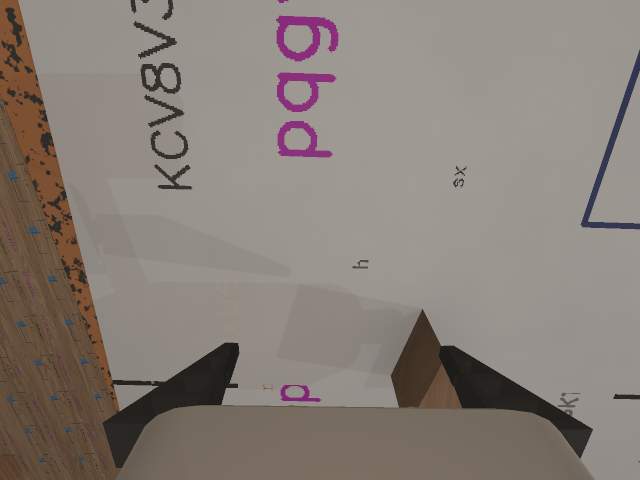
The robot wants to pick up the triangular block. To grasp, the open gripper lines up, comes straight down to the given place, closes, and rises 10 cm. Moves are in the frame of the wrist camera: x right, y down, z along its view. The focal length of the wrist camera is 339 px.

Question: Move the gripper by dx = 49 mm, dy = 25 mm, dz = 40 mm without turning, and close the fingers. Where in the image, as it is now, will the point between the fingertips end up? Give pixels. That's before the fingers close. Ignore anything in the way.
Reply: (420, 370)

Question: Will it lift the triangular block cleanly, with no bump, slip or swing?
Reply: Yes
